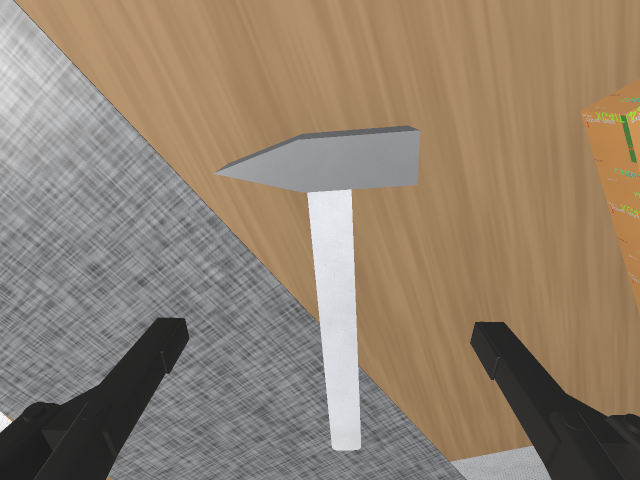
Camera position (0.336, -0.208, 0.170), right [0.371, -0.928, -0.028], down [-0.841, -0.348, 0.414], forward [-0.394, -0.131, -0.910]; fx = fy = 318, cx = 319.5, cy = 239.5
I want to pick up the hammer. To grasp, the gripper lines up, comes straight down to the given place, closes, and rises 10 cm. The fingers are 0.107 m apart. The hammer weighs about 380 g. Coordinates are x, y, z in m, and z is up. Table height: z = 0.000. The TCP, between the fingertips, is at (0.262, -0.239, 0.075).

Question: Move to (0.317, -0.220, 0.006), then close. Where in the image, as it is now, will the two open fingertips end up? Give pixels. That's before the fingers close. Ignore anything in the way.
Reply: (228, 143) and (445, 143)

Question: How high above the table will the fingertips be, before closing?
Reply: 0.006 m

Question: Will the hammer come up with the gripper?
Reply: No

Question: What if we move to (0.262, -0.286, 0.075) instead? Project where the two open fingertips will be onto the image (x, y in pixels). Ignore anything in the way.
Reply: (303, 365) and (576, 369)

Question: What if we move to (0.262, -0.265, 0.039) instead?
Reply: (269, 296) and (489, 299)

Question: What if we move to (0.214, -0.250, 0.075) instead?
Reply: (190, 414) and (433, 419)

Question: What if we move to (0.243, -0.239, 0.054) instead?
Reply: (197, 328) and (429, 331)
